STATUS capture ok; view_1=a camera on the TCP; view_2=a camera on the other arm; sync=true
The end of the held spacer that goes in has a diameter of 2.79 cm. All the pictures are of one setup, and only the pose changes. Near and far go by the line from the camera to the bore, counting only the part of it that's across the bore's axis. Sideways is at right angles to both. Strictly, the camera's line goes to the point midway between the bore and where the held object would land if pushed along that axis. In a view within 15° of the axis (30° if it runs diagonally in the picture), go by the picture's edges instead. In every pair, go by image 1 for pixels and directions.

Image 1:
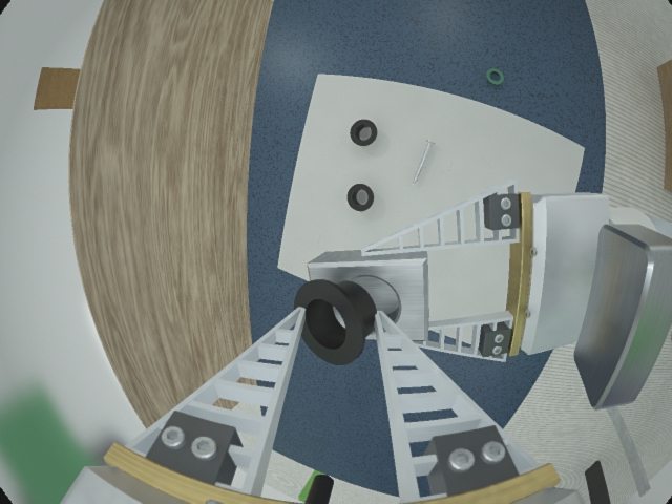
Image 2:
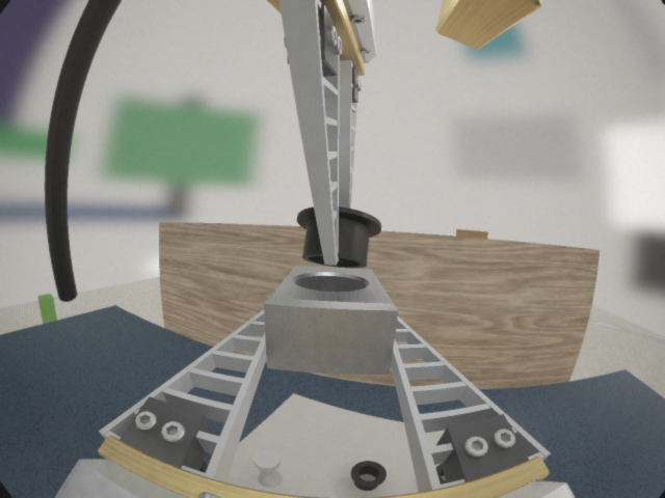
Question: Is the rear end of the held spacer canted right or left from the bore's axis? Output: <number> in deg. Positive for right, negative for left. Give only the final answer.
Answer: -18.7
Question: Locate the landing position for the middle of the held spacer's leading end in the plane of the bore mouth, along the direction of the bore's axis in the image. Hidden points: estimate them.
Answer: (355, 304)

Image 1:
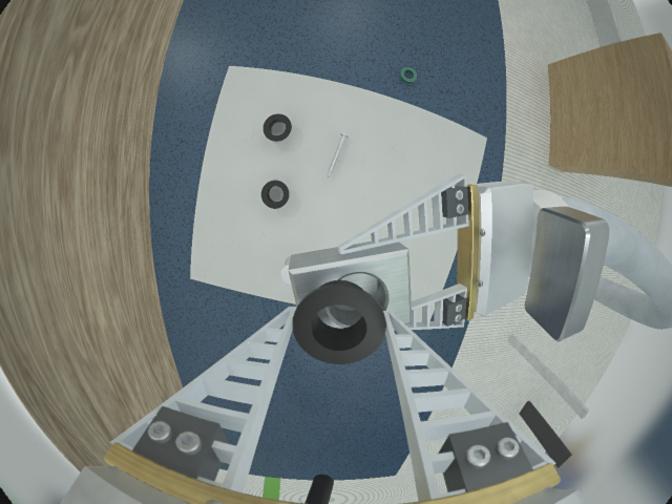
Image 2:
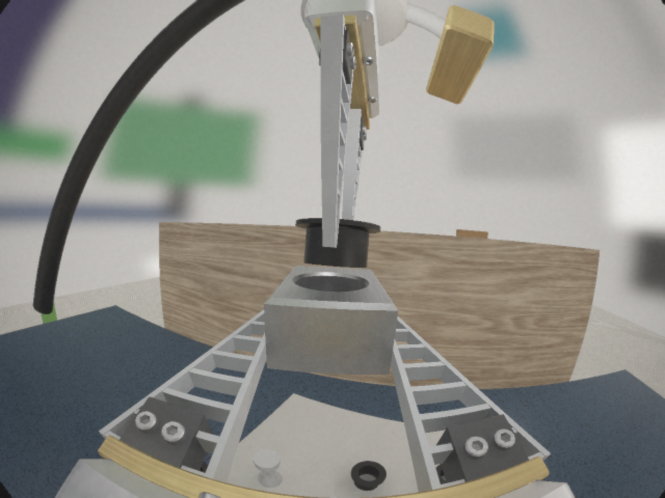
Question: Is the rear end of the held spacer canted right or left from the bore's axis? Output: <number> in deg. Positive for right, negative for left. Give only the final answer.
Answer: -7.8
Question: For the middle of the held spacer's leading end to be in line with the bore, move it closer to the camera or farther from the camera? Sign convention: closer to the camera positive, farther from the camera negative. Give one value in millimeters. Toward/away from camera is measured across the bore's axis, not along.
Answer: -3
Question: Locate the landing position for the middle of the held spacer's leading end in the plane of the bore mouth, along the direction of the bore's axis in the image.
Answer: (338, 303)

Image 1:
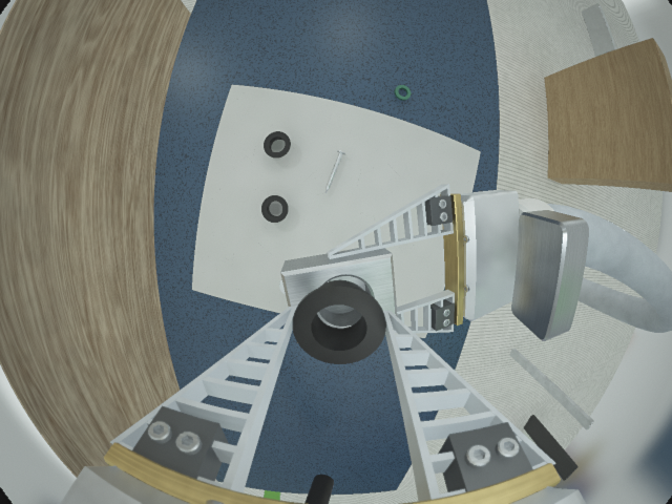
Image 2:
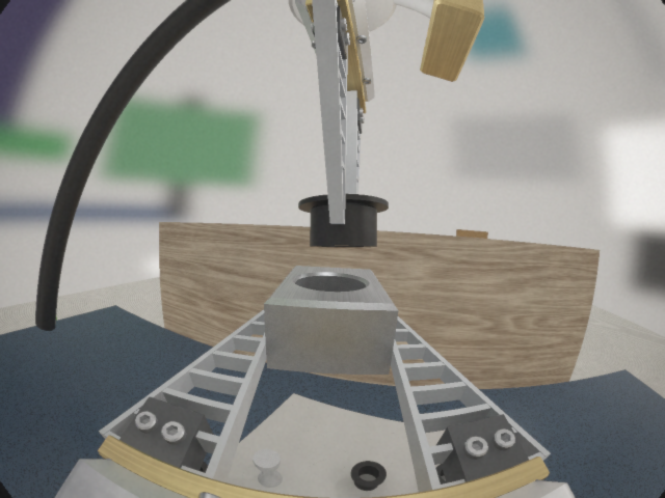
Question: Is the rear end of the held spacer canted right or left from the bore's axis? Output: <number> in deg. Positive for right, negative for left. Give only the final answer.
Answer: -8.4
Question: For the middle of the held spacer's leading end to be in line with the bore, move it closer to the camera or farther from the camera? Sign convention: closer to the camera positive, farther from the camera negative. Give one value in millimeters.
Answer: -5
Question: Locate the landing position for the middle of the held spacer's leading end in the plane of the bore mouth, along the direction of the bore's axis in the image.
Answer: (337, 296)

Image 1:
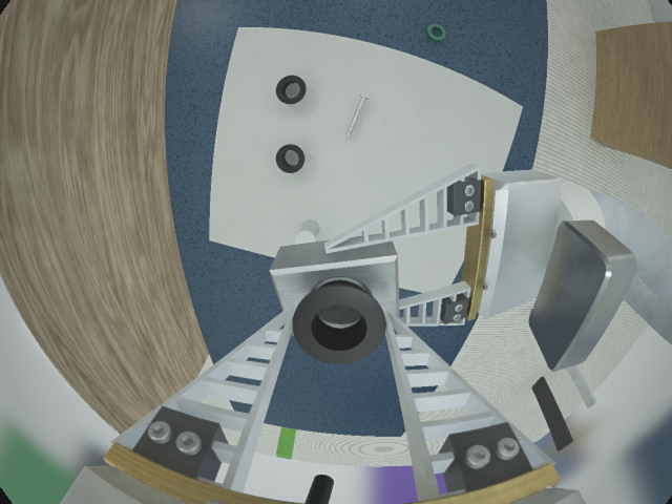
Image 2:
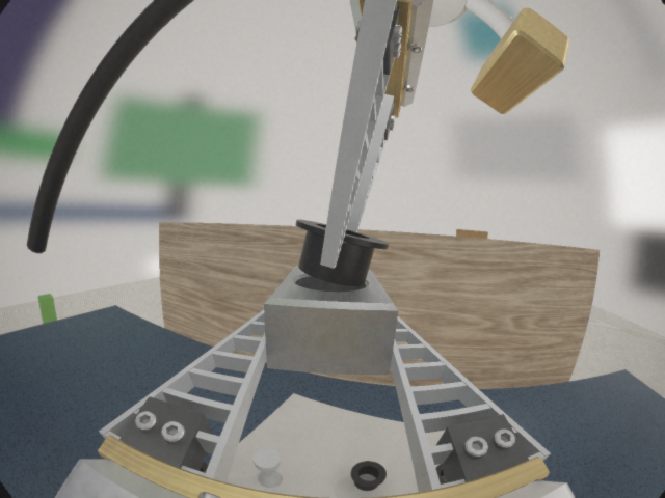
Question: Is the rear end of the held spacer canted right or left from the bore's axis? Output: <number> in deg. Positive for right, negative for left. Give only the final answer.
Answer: -0.6
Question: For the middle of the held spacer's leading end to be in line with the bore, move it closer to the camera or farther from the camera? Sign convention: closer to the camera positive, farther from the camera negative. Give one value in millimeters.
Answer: 0
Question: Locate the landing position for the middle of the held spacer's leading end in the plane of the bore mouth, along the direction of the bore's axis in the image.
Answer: (340, 303)
